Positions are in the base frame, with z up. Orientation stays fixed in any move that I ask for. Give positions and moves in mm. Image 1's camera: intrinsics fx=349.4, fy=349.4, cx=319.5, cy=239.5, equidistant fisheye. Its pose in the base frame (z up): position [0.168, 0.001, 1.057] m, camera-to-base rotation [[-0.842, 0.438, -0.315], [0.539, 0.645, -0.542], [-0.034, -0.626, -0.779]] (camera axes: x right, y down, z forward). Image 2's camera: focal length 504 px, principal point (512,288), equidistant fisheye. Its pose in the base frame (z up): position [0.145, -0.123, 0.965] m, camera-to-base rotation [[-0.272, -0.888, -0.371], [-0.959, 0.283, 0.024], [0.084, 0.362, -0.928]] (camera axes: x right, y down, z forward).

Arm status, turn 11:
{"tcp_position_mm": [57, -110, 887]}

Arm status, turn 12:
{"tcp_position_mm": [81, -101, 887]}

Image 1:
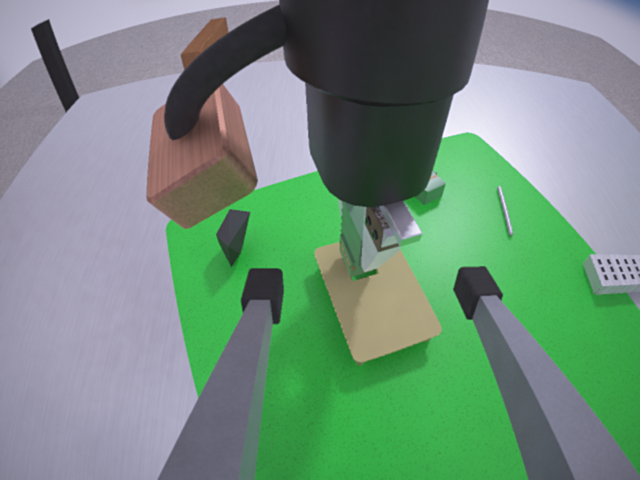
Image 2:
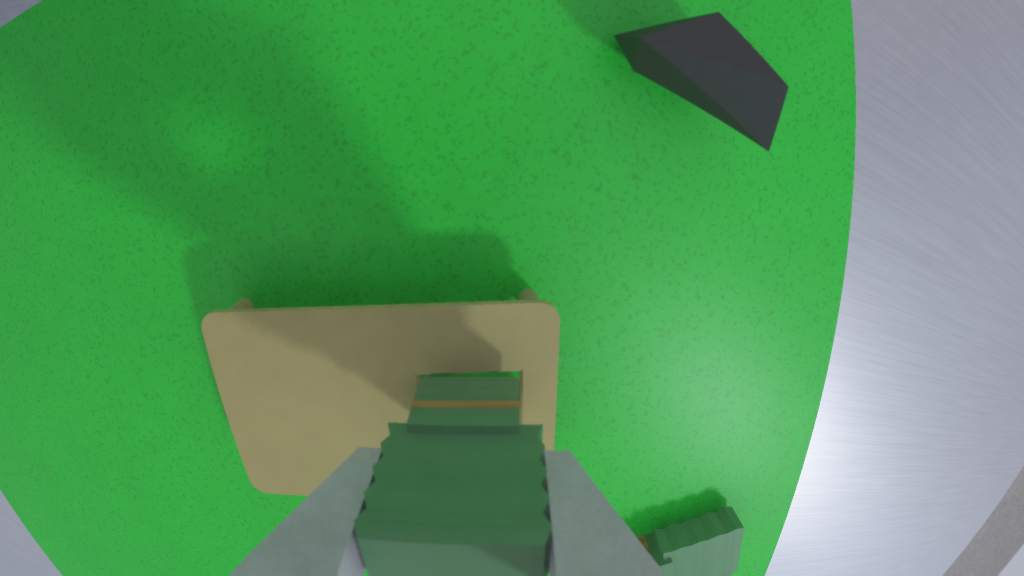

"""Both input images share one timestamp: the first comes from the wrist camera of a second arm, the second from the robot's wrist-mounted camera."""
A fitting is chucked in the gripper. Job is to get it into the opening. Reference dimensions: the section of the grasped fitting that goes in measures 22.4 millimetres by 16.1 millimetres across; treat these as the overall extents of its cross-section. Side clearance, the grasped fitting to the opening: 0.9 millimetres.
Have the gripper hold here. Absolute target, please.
[81, -101, 887]

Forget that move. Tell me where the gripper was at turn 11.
[57, -110, 887]

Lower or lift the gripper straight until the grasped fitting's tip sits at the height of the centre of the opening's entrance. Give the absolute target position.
[81, -101, 883]
